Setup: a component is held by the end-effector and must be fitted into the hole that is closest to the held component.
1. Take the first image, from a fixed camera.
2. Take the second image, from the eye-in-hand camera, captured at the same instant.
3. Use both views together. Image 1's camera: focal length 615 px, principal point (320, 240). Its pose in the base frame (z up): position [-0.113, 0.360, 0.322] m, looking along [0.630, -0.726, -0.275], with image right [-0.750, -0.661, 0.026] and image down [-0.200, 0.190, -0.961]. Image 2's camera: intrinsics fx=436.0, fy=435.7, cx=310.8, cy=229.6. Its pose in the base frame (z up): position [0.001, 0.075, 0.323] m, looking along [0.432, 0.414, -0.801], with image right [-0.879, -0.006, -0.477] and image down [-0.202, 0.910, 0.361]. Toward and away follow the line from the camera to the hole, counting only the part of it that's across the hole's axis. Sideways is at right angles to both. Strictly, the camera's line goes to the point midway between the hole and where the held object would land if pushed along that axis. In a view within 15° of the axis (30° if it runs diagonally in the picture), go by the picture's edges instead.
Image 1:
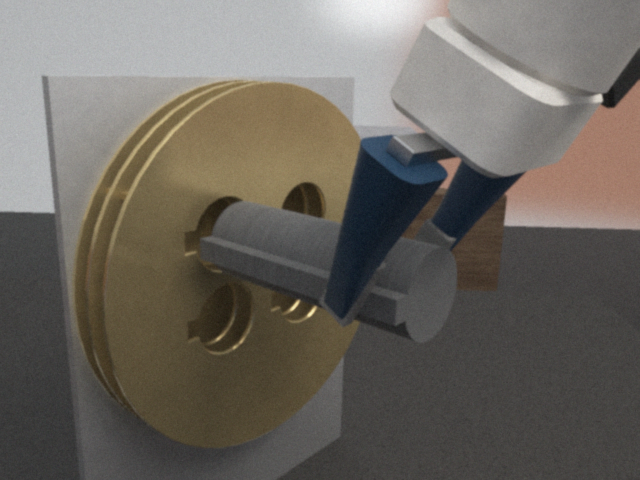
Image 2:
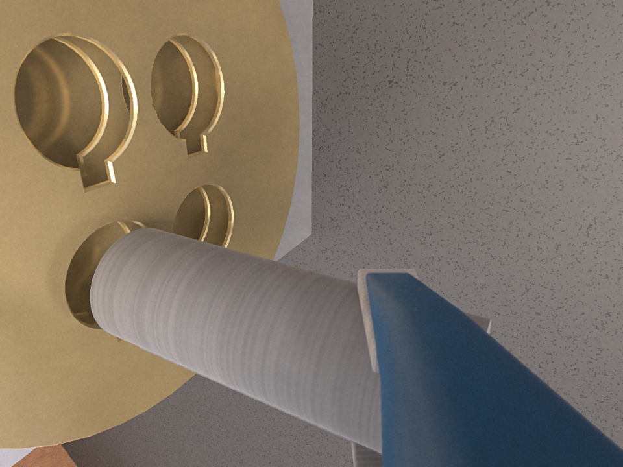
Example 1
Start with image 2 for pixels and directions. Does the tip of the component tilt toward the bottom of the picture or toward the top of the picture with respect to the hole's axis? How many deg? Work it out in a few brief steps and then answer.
Tip at (140, 281)
50 mm back along its center line: (255, 322)
If it were straight, that would be at (255, 322)
The difference has a component of 0.5 px toward the top of the picture
At about 3.35 px/mm, that's 0.5 / 3.35 = 0.1 mm
Its rear end leans asin(0.1 / 50) = 0° that way
=> 0°
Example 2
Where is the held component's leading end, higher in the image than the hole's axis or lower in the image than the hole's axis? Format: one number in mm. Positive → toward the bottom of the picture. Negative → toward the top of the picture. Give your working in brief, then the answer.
Tip at (140, 281), hole at (118, 274)
Gap along the axis ≈ 11.3 mm
Pushed straight in, it lands at (118, 274)
Its miss has a component of 0.1 px toward the top of the picture
Scale that way ≈ 2.81 px/mm
Offset = 0.1 / 2.81 = 0.0 mm
=> 0.0
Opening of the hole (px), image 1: (226, 234)
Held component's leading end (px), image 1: (240, 238)
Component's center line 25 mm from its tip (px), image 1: (274, 248)
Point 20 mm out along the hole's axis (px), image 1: (251, 242)
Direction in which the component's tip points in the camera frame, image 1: [-0.75, -0.20, 0.63]
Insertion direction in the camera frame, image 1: [-0.75, -0.20, 0.63]
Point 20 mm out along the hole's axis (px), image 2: (157, 288)
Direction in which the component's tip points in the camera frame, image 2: [-0.88, -0.20, 0.43]
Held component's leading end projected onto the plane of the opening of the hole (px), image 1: (226, 234)
